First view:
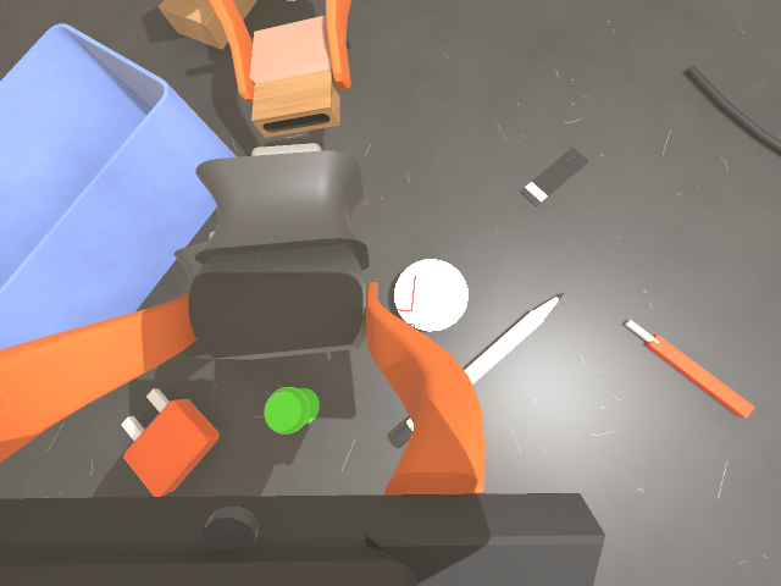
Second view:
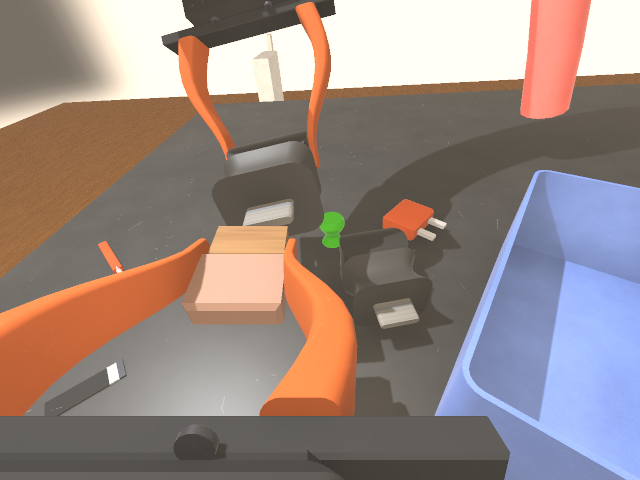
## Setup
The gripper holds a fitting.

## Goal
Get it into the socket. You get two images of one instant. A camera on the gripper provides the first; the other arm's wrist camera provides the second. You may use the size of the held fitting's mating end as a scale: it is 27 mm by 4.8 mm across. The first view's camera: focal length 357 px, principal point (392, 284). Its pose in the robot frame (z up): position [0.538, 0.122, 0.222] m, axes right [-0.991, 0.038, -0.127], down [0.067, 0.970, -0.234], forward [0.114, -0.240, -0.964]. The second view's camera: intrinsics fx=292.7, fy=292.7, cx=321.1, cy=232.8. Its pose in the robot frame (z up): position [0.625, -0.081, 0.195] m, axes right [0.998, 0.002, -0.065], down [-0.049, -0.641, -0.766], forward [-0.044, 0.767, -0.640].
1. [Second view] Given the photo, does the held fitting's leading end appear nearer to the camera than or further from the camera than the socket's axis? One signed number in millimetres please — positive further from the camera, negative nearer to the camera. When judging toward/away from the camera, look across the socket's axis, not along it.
+0.8

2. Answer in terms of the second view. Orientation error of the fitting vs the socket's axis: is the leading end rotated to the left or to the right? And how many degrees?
Right, 1.7 deg

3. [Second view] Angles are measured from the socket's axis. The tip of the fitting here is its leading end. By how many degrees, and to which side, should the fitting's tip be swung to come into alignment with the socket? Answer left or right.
1.7 degrees, left

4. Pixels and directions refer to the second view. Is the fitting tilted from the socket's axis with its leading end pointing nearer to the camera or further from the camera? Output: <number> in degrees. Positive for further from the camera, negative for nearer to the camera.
-5.1

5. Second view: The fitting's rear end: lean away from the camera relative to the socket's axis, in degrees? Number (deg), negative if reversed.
+5.1

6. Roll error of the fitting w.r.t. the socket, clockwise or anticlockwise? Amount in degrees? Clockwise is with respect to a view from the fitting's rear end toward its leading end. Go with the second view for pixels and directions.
Clockwise, 12.5 deg

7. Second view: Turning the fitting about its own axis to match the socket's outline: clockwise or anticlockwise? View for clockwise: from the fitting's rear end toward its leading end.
Anticlockwise
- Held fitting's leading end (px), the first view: (286, 148)
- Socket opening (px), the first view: (296, 123)
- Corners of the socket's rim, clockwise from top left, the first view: (260, 124), (326, 112), (331, 122), (267, 133)
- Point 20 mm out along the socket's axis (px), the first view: (293, 167)
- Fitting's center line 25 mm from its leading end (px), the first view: (289, 208)
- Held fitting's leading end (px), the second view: (267, 224)
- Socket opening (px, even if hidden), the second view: (254, 233)
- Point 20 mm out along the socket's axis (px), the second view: (261, 208)
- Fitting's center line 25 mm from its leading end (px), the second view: (271, 199)
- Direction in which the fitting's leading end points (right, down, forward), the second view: [0.05, 0.61, -0.79]
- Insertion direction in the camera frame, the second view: [0.00, 0.67, -0.74]
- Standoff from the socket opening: 9.3 mm
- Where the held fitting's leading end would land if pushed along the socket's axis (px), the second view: (264, 237)
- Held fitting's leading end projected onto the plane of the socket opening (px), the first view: (288, 128)

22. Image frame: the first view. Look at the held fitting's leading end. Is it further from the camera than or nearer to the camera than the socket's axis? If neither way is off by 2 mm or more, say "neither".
Further
